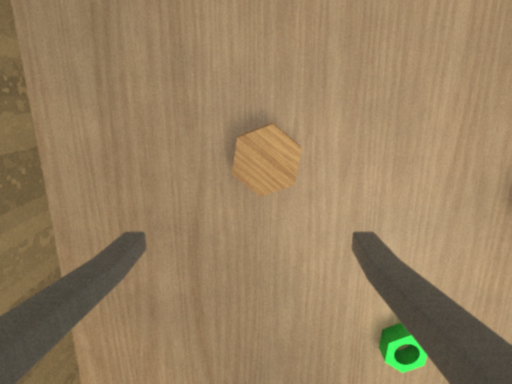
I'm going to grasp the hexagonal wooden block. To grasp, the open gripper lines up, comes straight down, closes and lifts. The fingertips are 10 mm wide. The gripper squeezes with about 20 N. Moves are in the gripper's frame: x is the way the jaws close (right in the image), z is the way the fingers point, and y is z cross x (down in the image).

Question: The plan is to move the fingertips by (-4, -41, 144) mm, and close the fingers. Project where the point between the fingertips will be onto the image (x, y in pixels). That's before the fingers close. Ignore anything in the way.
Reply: (252, 123)

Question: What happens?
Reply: A finger catches its edge, and pushes it aside.

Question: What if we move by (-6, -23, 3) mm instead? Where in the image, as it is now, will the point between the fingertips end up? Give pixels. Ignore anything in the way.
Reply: (233, 190)
